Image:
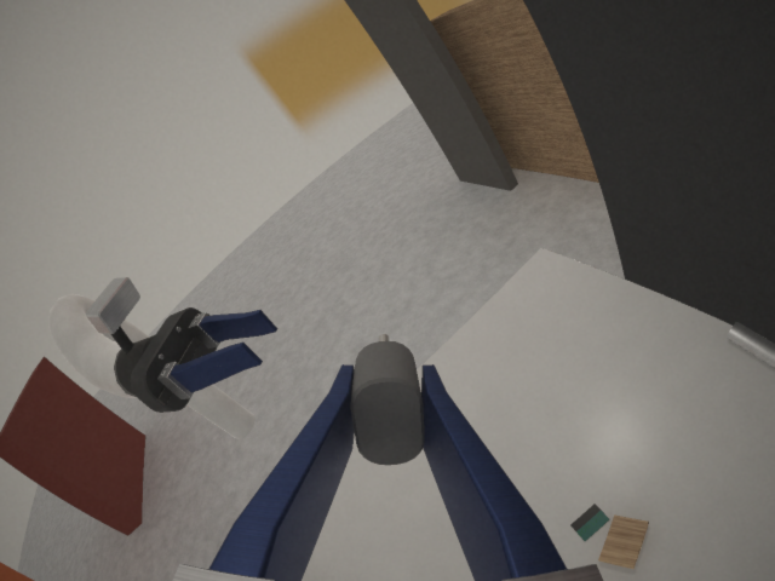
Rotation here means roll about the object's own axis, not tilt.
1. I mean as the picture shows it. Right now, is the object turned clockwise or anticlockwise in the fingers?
anticlockwise
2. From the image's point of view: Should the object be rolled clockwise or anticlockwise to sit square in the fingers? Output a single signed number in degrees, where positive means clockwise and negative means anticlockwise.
5.0
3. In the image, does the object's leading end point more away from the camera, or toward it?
away
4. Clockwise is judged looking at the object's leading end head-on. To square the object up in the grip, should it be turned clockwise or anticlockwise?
anticlockwise
